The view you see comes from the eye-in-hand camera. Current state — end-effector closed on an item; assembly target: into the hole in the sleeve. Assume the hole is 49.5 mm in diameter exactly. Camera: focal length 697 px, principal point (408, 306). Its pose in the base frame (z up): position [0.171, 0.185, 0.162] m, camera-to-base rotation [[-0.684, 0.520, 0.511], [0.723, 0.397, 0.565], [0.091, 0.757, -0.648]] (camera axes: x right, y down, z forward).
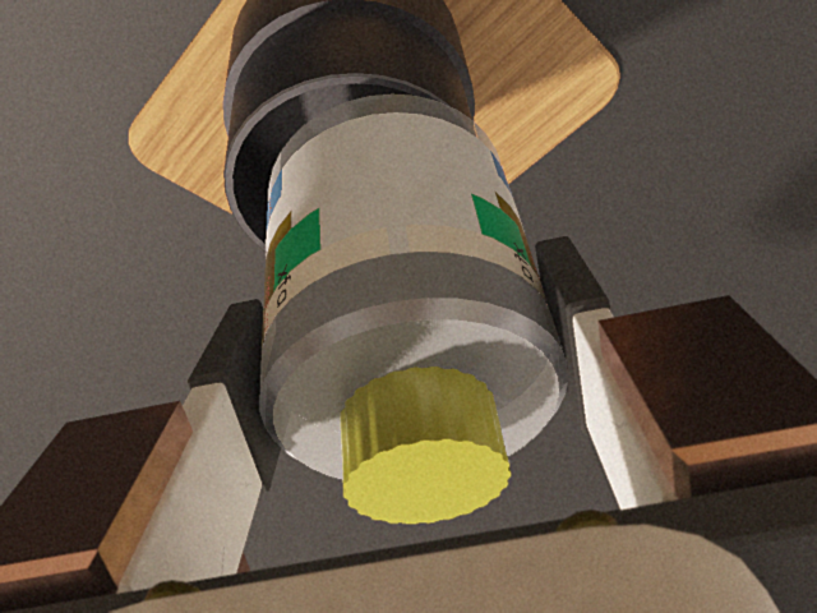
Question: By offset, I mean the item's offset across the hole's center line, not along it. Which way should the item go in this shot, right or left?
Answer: It should go left.
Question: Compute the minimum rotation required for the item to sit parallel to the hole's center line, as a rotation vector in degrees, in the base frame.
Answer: [-1, 2, 0]
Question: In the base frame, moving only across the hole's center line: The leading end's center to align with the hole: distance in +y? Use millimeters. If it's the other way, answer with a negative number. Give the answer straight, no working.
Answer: -4.9
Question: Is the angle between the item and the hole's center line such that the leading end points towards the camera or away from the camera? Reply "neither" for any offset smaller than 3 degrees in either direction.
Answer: neither
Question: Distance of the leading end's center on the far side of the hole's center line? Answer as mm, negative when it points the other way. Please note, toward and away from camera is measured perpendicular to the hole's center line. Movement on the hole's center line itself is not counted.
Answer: 0.6
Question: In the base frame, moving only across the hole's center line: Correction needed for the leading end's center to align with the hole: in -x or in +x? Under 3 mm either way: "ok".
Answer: +x
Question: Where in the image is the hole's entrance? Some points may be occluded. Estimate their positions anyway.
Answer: (355, 190)
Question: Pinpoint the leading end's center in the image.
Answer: (387, 193)
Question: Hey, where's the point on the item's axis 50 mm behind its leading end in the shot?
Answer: (414, 391)
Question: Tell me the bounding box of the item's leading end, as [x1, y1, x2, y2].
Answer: [279, 98, 491, 269]
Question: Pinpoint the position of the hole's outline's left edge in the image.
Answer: (235, 200)
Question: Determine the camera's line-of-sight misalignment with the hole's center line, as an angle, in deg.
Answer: 40 degrees
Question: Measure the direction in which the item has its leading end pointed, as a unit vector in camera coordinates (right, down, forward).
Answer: [-0.11, -0.73, 0.67]
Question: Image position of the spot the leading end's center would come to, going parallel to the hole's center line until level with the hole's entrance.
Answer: (386, 190)
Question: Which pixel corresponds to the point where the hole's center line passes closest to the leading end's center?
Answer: (356, 193)
